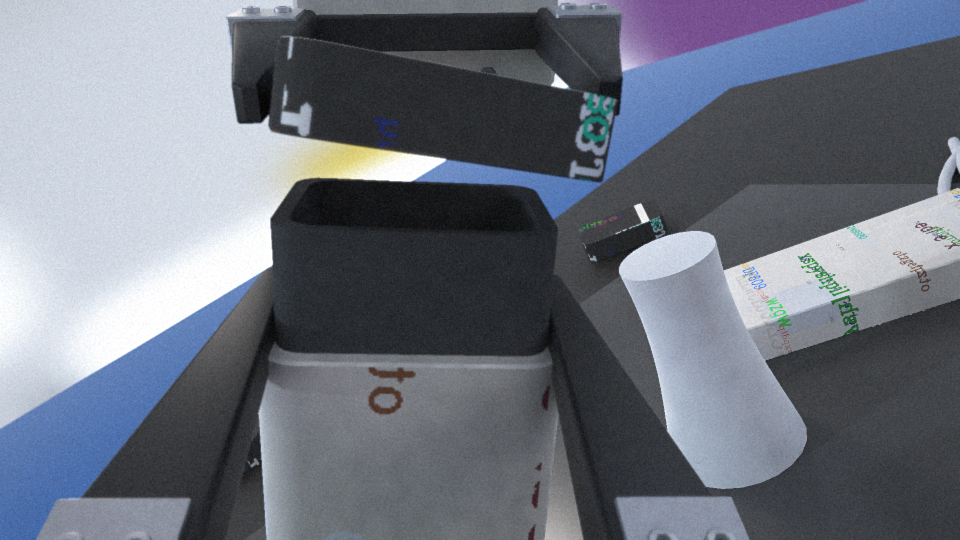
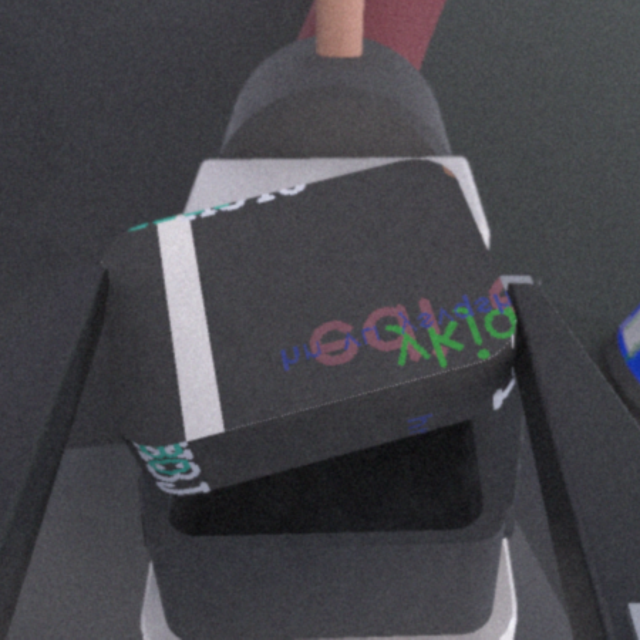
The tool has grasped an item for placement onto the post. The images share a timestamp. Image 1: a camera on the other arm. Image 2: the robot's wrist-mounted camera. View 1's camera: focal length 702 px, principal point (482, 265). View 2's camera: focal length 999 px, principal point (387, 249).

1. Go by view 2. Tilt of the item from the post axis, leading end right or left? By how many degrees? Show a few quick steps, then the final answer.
Leading end at (313, 343)
10 mm back along its center line: (302, 304)
If it were straight, that would be at (310, 295)
The difference has a component of 8.2 px left
At about 6.69 px/mm, that's 8.2 / 6.69 = 1.2 mm
Its back end leans asin(1.2 / 10) = 7° that way, so its leading end points right
So: Right, 7°
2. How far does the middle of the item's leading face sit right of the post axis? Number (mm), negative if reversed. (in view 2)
-1.4
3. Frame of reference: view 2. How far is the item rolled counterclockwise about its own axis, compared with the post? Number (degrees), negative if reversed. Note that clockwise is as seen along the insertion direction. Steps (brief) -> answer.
Across its leading end, its midline runs from (134, 390) to (486, 297)
Matched to the post, that would run from (135, 360) to (493, 326)
So it's rolled about 12° counterclockwise
So: +12
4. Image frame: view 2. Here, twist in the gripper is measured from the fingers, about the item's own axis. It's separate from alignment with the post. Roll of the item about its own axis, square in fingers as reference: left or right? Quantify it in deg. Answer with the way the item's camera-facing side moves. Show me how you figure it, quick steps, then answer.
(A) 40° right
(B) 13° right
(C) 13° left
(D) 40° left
Across its leading end, its midline runs from (134, 390) to (486, 297)
Square in the fingers, that would run from (135, 356) to (494, 330)
So it's rolled about 13° right
So: B
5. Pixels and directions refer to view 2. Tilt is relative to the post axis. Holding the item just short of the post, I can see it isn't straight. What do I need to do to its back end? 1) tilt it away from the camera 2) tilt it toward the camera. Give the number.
1
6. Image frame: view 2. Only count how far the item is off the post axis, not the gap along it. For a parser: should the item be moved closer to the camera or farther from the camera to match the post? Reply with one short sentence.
It should be moved closer to the camera.
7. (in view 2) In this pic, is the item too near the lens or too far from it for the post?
Too far
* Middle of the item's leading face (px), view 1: (429, 153)
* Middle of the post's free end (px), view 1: (417, 203)
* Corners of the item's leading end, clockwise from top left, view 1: (267, 126), (530, 166), (618, 185), (270, 133)
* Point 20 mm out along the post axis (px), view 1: (420, 103)
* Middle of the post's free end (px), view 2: (326, 443)
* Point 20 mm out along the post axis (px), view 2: (322, 352)
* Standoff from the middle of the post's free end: 12.4 mm
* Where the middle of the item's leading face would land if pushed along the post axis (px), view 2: (315, 397)
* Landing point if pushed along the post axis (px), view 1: (426, 217)
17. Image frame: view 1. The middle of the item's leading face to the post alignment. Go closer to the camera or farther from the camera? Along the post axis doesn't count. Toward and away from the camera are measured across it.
Farther
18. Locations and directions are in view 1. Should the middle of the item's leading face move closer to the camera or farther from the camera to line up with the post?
Farther
